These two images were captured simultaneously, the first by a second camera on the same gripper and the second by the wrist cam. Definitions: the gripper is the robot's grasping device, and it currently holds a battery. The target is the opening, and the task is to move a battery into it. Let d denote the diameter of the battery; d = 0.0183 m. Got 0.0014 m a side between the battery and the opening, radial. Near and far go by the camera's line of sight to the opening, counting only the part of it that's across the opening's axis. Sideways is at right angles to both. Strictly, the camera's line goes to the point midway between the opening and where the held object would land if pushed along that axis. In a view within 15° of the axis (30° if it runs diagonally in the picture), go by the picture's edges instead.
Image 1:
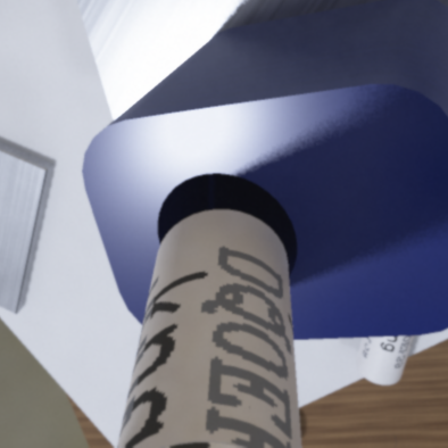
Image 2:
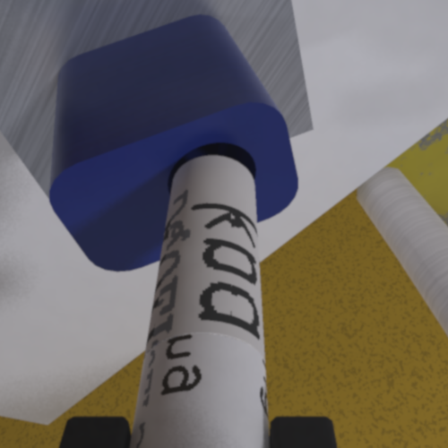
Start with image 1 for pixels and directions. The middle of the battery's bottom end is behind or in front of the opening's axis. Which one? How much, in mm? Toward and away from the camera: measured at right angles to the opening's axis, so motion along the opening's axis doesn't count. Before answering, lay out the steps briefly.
Image 1: tip at (222, 265), opening at (225, 239)
Image 2: tip at (213, 186), opening at (212, 179)
Let g be the gap along the axis, d the offset away from image 1's camera, and s the offset to the right in image 1
s ≈ 1.4 mm
In image 1 it looks 3.3 mm out along the axis: 0.57 g + 0.82 d - 0.01 s = 3.3
In image 2 it looks 1.6 mm out along the axis: 0.68 g - 0.57 d - 0.47 s = 1.6
Solving: g = 4.2 mm, d = 1.1 mm
Final answer: 1.1 mm behind
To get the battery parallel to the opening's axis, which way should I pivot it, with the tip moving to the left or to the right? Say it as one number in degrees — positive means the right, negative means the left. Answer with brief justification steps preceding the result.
Tip at (222, 265)
30 mm back along its center line: (211, 428)
If it were straight, that would be at (136, 417)
The difference has a component of 70.3 px to the right
At about 9.68 px/mm, that's 70.3 / 9.68 = 7.3 mm
Its tail end leans asin(7.3 / 30) = 14° that way, so its tip points to the left
Final answer: 14
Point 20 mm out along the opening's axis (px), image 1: (176, 322)
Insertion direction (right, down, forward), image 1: [0.26, -0.36, 0.90]
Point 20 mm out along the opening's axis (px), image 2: (235, 244)
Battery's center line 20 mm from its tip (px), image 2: (209, 258)
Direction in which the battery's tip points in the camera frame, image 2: [0.00, -0.56, 0.83]
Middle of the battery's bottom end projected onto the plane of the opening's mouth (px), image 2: (209, 174)
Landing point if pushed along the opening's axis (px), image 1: (231, 250)
